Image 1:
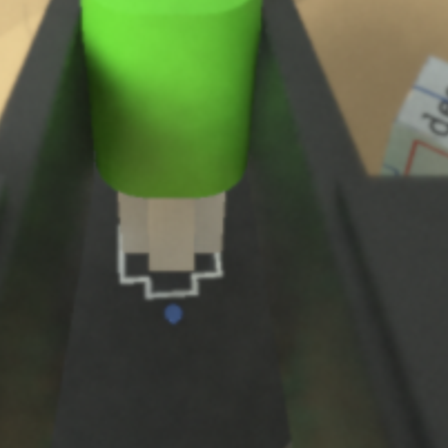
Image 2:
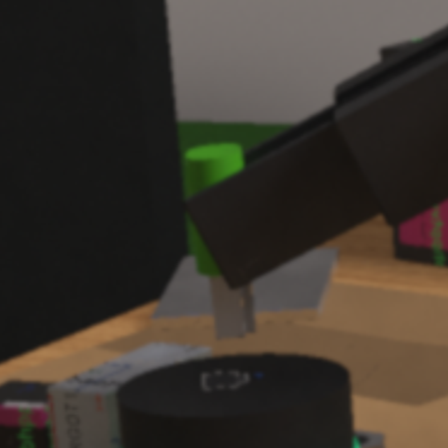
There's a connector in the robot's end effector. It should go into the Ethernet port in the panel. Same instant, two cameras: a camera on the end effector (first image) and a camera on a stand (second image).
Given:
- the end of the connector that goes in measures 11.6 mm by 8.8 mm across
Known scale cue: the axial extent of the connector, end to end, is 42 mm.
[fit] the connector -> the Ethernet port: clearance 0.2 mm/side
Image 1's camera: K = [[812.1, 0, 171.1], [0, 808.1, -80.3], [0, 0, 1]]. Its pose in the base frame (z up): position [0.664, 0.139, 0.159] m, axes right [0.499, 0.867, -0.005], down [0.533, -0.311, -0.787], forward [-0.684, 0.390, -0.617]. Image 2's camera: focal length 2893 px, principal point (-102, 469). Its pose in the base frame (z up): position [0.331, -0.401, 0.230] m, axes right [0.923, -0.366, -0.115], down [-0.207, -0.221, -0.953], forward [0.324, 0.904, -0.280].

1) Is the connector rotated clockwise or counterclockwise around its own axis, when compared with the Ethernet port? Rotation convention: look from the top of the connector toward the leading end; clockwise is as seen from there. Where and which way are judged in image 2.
clockwise
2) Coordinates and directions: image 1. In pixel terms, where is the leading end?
(171, 229)
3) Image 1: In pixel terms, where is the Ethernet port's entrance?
(169, 250)
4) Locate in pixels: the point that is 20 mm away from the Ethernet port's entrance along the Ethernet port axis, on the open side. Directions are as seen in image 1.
(167, 159)
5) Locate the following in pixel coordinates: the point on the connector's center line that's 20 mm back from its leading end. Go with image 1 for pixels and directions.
(171, 122)
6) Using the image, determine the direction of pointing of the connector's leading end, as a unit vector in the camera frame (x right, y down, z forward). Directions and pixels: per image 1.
[0.00, 0.80, 0.60]
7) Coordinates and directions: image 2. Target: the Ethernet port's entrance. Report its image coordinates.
(220, 380)
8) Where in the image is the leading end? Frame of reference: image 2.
(231, 332)
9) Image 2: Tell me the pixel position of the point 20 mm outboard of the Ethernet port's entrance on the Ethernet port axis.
(213, 294)
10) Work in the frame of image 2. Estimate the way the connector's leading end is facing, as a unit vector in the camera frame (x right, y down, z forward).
[0.13, 0.95, 0.27]
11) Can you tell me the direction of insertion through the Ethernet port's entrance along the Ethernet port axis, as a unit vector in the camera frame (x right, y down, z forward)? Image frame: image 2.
[0.12, 0.95, 0.28]
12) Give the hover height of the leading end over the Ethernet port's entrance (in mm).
11
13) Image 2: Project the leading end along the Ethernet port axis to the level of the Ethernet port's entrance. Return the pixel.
(235, 378)
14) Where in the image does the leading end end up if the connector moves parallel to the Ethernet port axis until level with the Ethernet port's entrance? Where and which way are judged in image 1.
(172, 275)
